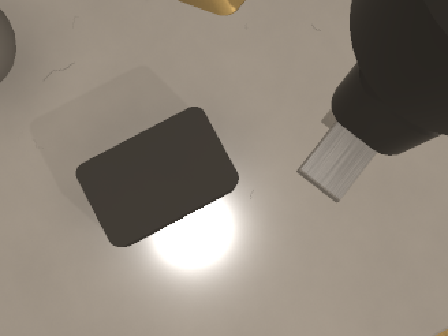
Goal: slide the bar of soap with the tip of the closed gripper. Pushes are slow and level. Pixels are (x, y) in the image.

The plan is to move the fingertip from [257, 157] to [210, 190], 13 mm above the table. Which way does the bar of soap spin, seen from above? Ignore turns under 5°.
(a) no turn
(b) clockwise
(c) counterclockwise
b
